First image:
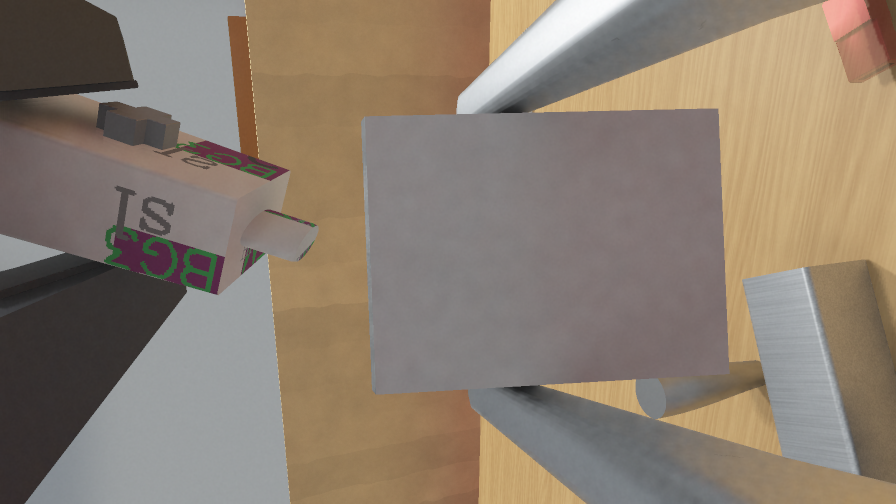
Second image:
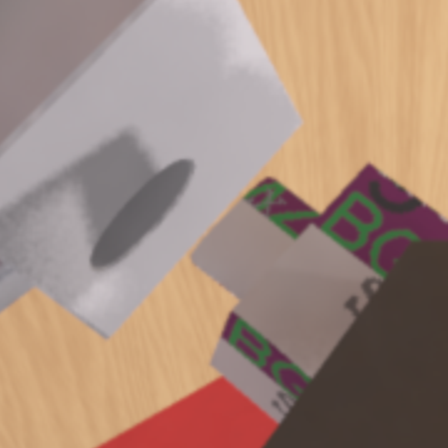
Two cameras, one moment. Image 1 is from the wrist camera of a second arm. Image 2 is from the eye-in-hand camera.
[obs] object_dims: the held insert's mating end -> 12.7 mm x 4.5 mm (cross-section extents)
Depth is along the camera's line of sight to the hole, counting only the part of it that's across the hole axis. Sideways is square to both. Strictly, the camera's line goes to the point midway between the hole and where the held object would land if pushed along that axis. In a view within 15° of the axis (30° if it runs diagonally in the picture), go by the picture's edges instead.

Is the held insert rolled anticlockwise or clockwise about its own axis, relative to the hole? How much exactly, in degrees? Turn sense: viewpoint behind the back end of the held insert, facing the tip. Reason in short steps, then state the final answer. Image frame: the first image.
Across its tip, its midline runs from (303, 256) to (310, 229)
Matched to the hole, that would run from (302, 256) to (312, 229)
So it's rolled about 19° clockwise
So: 19° clockwise

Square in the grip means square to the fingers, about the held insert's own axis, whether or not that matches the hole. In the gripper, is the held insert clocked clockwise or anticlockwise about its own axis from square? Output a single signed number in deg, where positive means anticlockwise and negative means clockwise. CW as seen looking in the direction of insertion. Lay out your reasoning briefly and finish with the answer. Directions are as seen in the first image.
Across its tip, its midline runs from (303, 256) to (310, 229)
Square in the fingers, that would run from (304, 256) to (310, 229)
So it's rolled about 1° anticlockwise
So: 1

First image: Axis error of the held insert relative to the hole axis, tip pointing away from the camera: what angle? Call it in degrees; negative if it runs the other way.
-2

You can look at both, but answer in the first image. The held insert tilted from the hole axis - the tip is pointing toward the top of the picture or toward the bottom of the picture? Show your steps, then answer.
Tip at (307, 243)
30 mm back along its center line: (105, 177)
If it were straight, that would be at (92, 251)
The difference has a component of 73.3 px toward the top of the picture
At about 7.05 px/mm, that's 73.3 / 7.05 = 10.4 mm
Its back end leans asin(10.4 / 30) = 20° that way, so its tip points toward the bottom of the picture
So: Down

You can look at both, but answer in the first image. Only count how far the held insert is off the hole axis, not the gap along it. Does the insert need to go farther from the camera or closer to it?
Closer to the camera, by 4.6 mm.
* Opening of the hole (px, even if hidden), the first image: (370, 220)
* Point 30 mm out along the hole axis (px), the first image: (146, 228)
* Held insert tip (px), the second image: (230, 215)
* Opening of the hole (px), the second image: (143, 214)
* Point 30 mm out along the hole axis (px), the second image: (360, 377)
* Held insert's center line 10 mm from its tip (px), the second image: (309, 277)
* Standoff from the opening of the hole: 9.6 mm
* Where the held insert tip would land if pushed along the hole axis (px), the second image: (164, 168)
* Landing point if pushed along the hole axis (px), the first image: (373, 240)

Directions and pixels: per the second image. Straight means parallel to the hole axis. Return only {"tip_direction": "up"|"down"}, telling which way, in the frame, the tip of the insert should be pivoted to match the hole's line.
{"tip_direction": "down"}

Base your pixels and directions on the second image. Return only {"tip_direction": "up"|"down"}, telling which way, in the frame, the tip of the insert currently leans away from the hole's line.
{"tip_direction": "up"}
